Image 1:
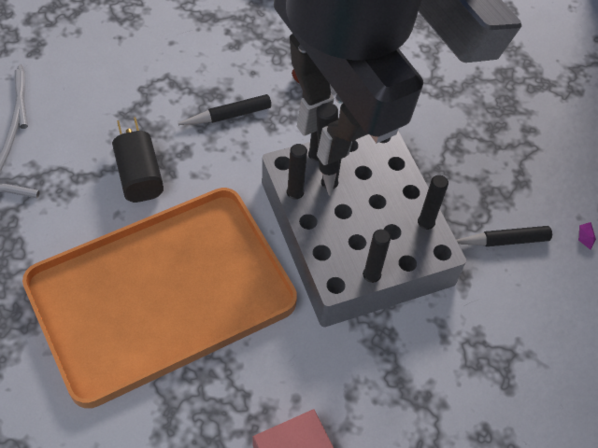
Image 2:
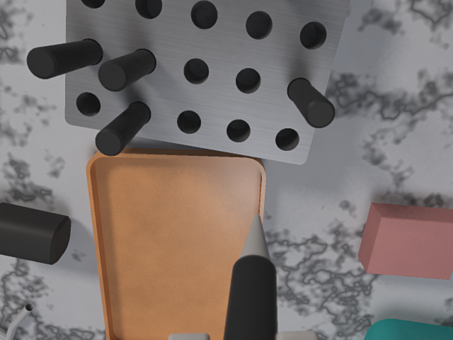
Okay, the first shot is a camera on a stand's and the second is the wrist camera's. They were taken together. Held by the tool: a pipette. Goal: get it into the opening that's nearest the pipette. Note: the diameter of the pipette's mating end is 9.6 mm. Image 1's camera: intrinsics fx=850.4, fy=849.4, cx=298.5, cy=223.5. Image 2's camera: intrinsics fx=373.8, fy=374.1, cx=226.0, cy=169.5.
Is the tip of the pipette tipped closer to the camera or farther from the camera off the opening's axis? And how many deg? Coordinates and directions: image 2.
Closer, 3°
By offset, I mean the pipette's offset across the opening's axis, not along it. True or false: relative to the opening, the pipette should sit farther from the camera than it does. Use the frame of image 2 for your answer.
False
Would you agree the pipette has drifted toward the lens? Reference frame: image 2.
No
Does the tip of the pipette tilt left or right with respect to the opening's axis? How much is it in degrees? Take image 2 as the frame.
Right, 5°
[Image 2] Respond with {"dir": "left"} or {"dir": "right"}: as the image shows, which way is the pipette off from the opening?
{"dir": "right"}
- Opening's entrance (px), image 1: (321, 252)
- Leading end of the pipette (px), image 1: (330, 194)
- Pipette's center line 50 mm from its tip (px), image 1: (328, 140)
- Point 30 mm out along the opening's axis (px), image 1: (325, 229)
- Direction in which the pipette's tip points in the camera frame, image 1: [0.05, 0.55, 0.83]
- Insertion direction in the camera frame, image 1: [-0.05, 0.52, 0.85]
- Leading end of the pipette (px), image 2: (257, 216)
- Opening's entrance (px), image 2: (238, 131)
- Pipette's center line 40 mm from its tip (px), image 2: (252, 313)
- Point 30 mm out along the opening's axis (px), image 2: (238, 149)
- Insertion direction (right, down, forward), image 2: [0.02, -0.38, 0.93]
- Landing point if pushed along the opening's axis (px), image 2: (248, 139)
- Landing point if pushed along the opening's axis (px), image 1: (320, 261)
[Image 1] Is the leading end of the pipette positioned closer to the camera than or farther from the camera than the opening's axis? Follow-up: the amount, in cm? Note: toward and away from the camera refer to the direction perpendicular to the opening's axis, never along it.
Closer, 0.71 cm
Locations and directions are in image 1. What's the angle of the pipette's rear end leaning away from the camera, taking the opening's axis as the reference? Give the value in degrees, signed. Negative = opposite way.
1
